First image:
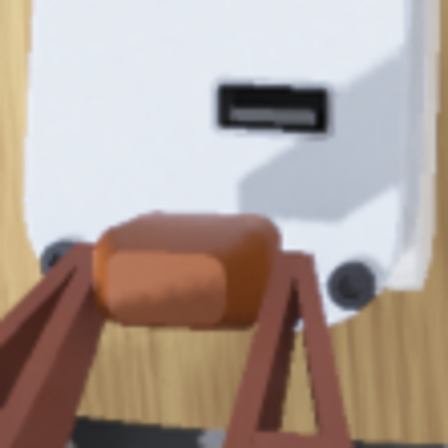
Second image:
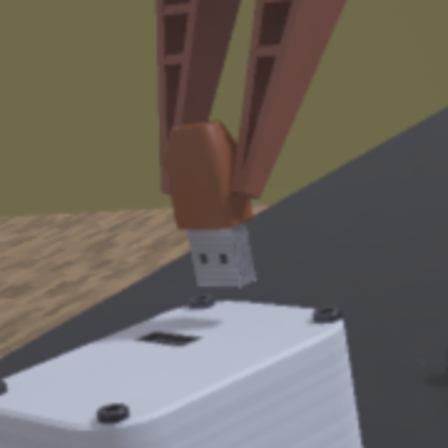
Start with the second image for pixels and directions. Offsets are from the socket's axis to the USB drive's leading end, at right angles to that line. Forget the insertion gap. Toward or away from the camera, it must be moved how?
Toward the camera
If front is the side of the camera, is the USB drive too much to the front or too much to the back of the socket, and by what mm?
Too much to the back, 7.5 mm.
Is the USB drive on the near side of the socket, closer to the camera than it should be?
No
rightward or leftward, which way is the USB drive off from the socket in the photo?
rightward
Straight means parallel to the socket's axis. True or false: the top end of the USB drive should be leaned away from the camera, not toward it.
False
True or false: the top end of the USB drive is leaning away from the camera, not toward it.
True
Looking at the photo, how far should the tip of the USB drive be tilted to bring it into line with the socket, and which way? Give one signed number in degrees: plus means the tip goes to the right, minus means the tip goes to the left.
-2°
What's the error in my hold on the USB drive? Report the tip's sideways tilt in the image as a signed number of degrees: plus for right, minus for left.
2°
